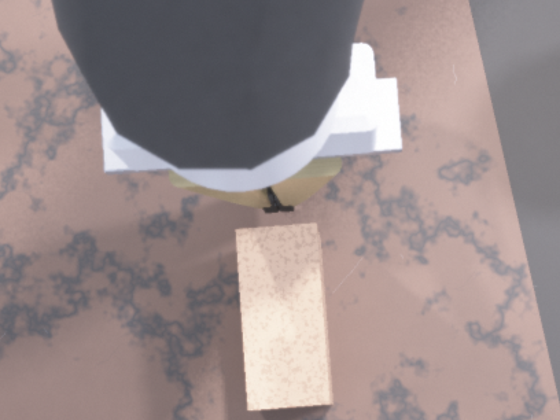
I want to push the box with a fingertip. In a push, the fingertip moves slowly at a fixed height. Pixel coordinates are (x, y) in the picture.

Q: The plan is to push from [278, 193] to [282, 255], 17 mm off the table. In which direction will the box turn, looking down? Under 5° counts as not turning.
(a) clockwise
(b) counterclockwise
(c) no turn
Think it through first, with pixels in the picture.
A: In the picture, it goes mostly down.
The center of mass is at [286, 320].
The push's line passes through the center of mass.
Pushing down, through the center of mass, slides it with almost no turn.
Answer: c
